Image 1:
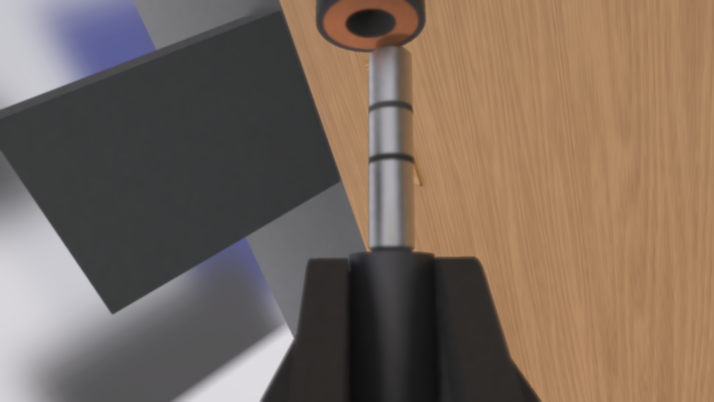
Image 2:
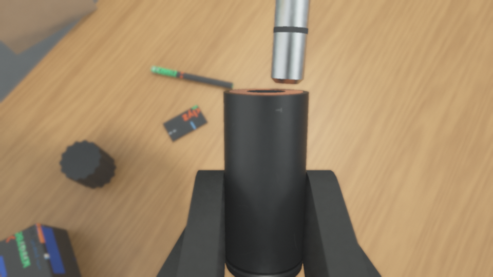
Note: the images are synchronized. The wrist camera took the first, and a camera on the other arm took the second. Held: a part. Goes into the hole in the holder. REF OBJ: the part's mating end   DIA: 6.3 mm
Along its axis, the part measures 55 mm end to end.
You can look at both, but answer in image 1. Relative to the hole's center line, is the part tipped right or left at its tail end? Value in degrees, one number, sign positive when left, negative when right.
+1
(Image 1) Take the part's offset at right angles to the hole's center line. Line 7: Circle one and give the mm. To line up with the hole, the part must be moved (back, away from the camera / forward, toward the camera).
Forward, toward the camera, 5 mm
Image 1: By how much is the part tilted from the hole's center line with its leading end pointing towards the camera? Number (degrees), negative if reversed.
+3
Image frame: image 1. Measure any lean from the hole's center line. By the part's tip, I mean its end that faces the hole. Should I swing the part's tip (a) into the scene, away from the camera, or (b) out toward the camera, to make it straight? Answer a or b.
a
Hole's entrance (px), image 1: (370, 23)
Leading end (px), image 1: (390, 51)
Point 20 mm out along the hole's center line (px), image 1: (373, 161)
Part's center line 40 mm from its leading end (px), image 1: (392, 330)
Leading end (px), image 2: (286, 83)
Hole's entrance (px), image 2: (265, 91)
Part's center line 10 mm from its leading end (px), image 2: (290, 28)
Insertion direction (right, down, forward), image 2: [0.00, 0.98, 0.21]
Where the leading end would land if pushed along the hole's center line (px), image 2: (286, 89)
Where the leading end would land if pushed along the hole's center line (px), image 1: (390, 44)
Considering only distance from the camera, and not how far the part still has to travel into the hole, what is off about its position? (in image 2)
It is too far from the camera
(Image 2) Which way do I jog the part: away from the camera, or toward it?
toward
